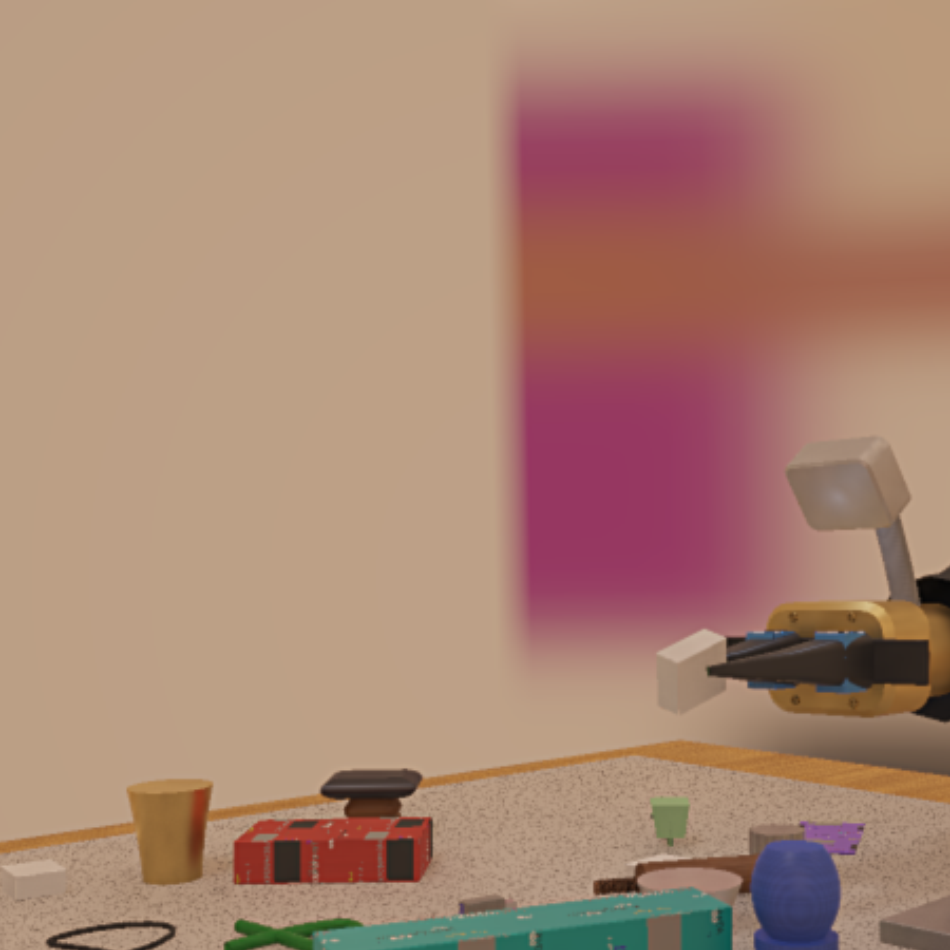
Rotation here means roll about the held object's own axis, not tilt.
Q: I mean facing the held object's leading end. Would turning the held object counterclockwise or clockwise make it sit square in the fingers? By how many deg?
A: 16.6° counterclockwise
